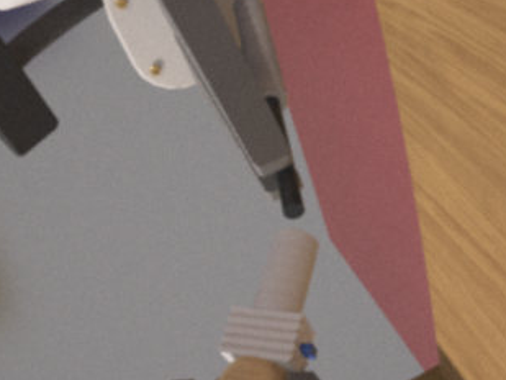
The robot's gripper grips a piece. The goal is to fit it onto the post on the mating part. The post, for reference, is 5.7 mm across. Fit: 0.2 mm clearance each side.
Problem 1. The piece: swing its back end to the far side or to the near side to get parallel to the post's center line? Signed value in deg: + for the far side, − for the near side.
-9

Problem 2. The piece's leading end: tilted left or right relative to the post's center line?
right

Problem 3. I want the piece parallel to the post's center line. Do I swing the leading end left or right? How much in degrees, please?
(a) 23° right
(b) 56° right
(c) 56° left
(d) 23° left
d

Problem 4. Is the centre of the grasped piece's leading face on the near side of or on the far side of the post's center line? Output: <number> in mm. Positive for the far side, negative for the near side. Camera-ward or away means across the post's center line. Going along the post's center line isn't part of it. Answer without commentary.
-10.3

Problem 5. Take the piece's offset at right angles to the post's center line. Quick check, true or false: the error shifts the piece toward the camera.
True
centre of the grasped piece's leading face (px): (296, 240)
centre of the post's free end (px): (294, 211)
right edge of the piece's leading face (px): (319, 243)
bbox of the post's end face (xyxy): [282, 203, 305, 219]
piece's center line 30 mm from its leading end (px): (261, 364)
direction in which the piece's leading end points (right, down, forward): [0.29, -0.84, 0.46]
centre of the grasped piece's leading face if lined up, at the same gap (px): (305, 267)
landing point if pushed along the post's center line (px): (285, 183)
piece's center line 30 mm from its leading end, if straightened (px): (319, 354)
